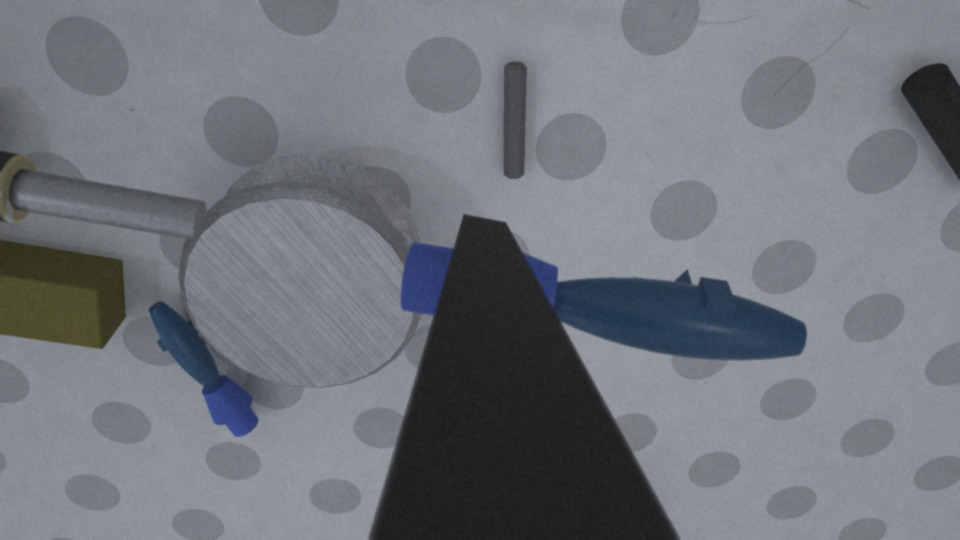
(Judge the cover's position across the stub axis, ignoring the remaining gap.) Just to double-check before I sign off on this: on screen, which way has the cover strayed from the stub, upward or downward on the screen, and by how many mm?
Downward, 3.6 mm
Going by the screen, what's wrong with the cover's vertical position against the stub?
It's low
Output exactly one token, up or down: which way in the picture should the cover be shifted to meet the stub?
up
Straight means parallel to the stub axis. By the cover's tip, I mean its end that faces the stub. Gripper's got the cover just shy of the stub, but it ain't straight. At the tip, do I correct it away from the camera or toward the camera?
Toward
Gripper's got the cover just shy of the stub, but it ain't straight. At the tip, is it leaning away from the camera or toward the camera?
Away
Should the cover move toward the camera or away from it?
away
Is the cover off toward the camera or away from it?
toward
